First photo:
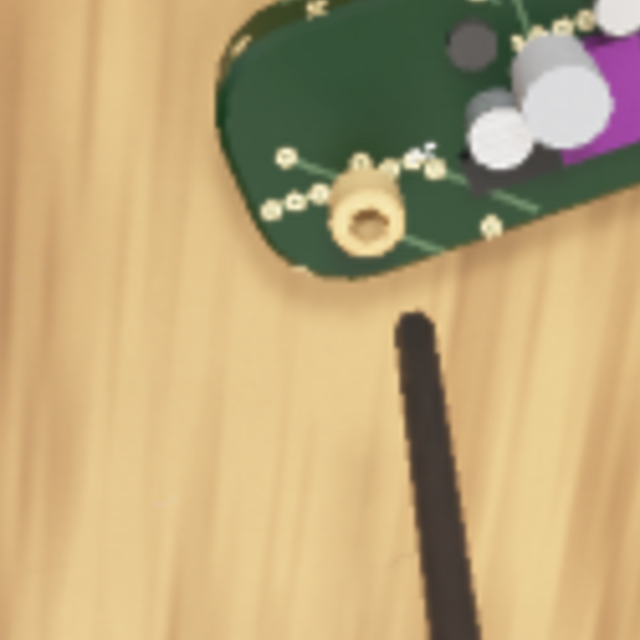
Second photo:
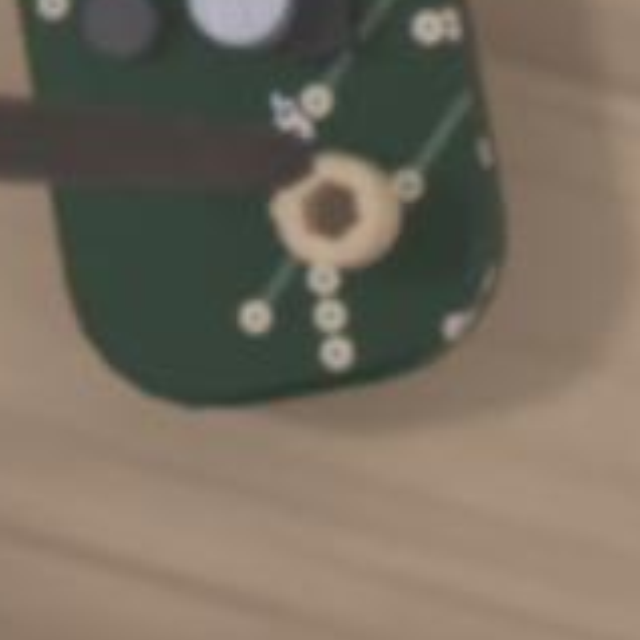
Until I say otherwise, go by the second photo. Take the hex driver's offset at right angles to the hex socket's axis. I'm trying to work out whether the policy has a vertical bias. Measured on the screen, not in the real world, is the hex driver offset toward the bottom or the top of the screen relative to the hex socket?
Top
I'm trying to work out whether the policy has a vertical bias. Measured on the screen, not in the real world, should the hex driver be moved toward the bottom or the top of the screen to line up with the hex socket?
Bottom
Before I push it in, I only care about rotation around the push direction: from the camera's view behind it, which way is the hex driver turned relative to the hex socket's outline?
Clockwise
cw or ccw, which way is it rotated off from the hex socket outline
cw
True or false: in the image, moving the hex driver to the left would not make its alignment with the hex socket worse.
True
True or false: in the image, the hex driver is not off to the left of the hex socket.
True
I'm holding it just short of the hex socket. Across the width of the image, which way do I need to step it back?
To the left.
